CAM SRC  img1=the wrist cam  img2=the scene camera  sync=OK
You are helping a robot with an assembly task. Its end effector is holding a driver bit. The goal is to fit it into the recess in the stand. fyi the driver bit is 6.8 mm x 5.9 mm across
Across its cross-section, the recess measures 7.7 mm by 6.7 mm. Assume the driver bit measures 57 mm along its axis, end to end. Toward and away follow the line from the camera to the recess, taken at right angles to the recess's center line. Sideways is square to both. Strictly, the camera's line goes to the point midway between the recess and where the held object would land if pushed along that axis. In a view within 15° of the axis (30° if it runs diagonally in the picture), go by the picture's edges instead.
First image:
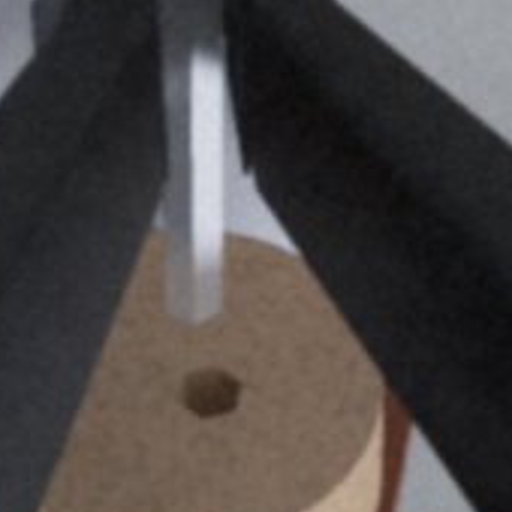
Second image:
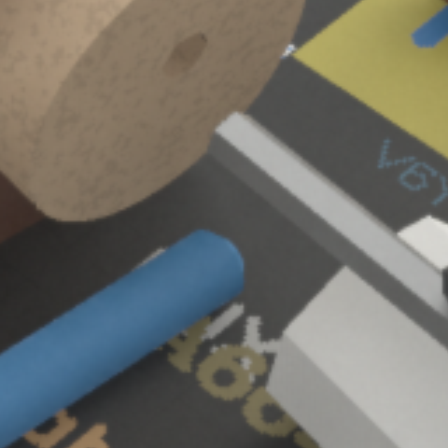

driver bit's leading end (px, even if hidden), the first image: [192, 302]
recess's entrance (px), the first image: [209, 392]
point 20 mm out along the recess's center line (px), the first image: [203, 265]
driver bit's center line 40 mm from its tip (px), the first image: [190, 25]
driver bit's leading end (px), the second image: [225, 131]
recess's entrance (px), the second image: [184, 55]
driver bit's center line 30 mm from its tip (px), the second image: [417, 287]
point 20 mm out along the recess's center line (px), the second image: [302, 157]
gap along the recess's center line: 10.6 mm
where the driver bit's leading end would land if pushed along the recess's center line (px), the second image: [164, 78]
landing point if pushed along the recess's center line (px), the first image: [196, 368]

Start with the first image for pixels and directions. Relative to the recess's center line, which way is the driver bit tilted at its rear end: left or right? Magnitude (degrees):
right, 2°

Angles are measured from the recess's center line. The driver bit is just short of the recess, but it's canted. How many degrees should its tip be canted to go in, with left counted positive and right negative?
-2°

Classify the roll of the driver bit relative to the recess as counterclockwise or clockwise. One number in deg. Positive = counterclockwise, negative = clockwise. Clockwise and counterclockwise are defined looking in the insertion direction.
+18

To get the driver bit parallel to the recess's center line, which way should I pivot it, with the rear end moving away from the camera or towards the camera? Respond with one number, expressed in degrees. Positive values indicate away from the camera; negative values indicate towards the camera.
+1

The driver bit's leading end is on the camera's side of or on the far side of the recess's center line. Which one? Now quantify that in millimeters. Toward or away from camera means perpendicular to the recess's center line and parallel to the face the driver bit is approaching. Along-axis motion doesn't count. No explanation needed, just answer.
far side, 3.4 mm

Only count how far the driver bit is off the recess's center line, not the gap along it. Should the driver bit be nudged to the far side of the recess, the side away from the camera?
No

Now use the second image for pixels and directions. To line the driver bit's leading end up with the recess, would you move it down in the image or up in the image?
up
